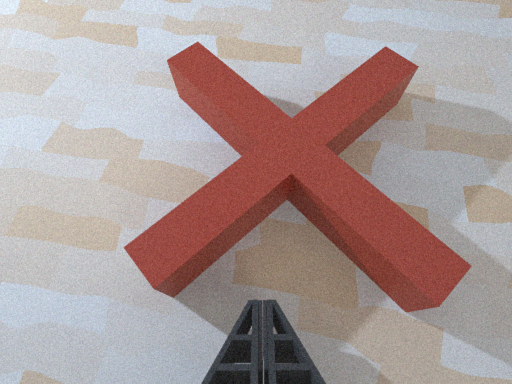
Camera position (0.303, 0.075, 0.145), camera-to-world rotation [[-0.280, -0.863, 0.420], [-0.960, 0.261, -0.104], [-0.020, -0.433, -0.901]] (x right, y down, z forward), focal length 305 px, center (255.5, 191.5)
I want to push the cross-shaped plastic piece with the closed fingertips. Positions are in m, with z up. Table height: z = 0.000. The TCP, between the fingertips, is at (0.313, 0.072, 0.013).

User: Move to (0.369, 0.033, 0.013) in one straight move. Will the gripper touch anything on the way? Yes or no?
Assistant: Yes

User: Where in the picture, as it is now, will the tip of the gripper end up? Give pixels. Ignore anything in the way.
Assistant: (305, 171)

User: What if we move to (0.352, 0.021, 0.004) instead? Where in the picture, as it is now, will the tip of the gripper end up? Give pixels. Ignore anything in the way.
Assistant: (337, 201)
